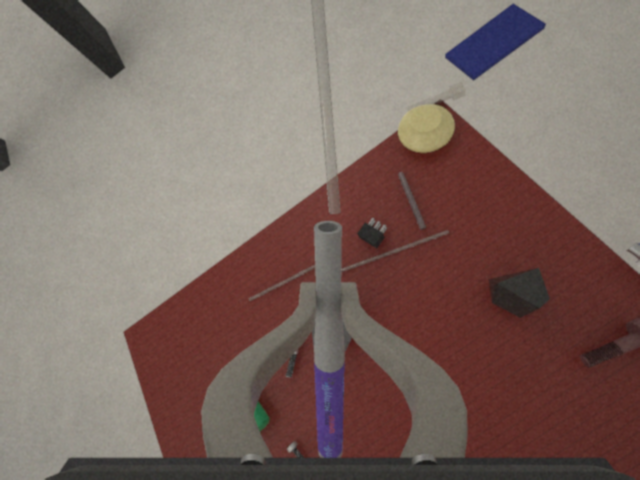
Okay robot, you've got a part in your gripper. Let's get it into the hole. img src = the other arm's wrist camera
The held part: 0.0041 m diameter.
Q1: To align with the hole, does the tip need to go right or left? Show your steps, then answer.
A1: Tip at x=334, y=212, hole at x=327, y=227
Gap along the axis ≈ 5.1 mm
Pushed straight in, it lands at x=334, y=224
Its miss has a component of 6.9 px right
Scale that way ≈ 2.68 px/mm
Offset = 6.9 / 2.68 = 2.6 mm
Answer: Left
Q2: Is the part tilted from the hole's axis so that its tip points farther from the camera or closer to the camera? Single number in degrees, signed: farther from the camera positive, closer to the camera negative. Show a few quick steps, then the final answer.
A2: If it were straight, the part would be seen about 64° from end-on
It's seen about 77° from end-on
Its back end leans 77 - 64 = 13° farther from the camera, so its tip points closer to the camera
Answer: -13
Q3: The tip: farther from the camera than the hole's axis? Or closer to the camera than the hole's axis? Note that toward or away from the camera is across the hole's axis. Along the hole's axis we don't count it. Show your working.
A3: Tip at x=334, y=212, hole at x=327, y=227
Gap along the axis ≈ 5.1 mm
Pushed straight in, it lands at x=334, y=224
Its miss has a component of 2.3 px farther from the camera
Scale that way ≈ 1.27 px/mm
Offset = 2.3 / 1.27 = 1.8 mm
Answer: Farther
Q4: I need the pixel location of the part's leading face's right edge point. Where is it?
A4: x=340, y=212
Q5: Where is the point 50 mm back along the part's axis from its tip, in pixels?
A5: x=322, y=63
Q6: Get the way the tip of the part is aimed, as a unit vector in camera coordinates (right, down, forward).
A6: [0.09, 0.95, 0.29]
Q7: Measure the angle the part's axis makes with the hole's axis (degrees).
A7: 14°
